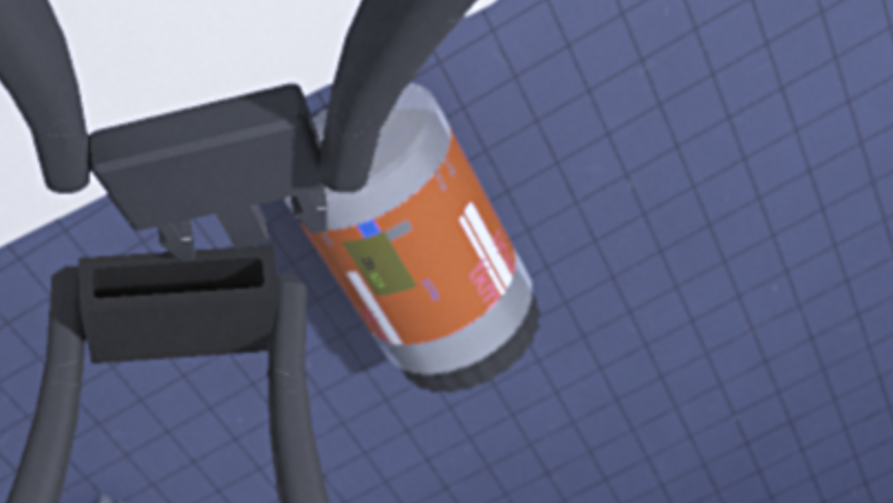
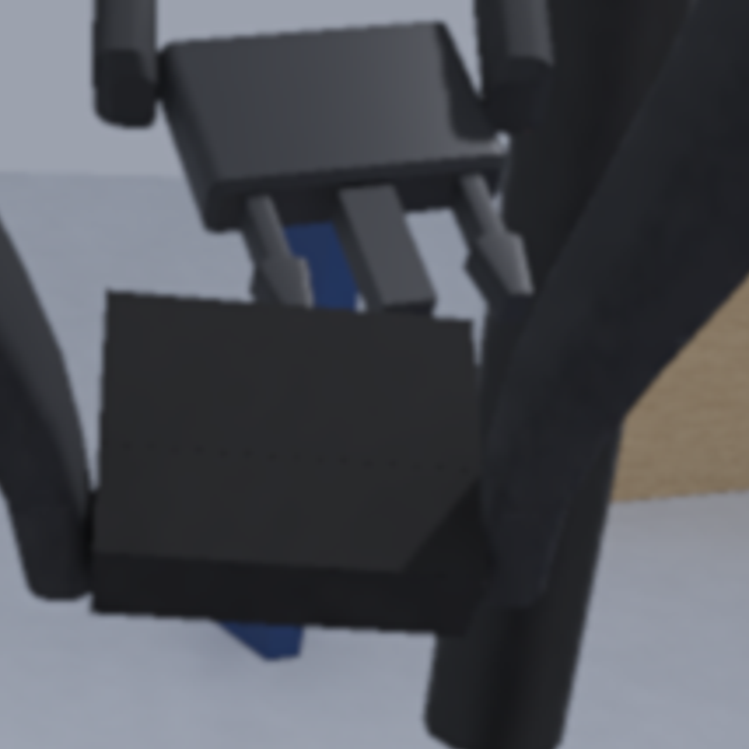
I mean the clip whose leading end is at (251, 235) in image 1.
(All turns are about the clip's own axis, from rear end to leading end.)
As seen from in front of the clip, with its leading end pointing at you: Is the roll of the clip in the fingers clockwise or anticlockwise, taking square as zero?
Clockwise

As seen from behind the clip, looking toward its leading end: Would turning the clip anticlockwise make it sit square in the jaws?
No

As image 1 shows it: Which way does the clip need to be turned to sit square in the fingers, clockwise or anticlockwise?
Clockwise
